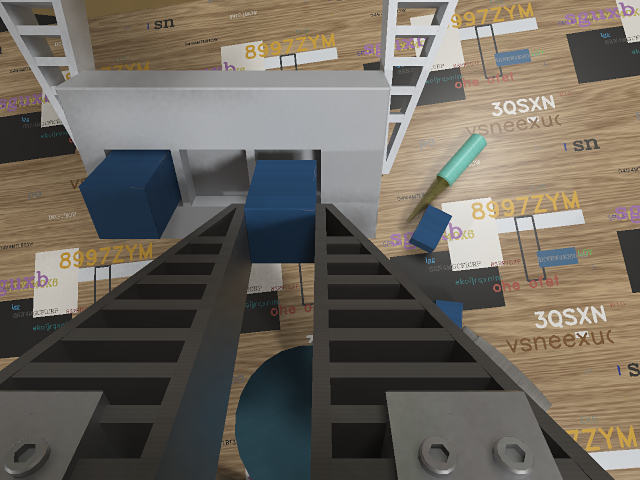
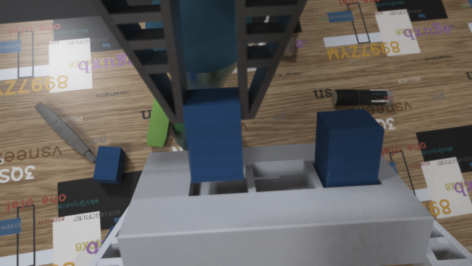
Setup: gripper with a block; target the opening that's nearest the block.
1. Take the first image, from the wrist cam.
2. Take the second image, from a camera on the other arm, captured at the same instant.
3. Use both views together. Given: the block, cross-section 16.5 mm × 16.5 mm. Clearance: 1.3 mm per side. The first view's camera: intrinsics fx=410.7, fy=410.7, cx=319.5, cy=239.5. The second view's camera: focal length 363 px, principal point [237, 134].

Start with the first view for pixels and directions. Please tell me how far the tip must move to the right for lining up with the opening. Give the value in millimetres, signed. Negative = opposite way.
0
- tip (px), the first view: [288, 185]
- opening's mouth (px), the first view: [288, 179]
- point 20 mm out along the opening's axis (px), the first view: [284, 216]
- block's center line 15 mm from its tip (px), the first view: [284, 214]
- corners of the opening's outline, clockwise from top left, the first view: [254, 149], [320, 149], [320, 206], [259, 206]
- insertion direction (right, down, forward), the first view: [0.00, -0.60, 0.80]
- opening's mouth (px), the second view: [218, 178]
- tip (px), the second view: [217, 168]
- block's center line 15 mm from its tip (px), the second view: [214, 127]
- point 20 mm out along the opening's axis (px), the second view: [214, 124]
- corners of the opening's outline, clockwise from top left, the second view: [192, 165], [245, 162], [248, 192], [188, 196]
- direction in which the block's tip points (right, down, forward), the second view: [0.05, 0.90, 0.43]
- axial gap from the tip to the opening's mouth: 4 mm
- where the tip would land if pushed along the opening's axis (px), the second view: [218, 178]
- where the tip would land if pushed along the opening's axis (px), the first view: [288, 179]
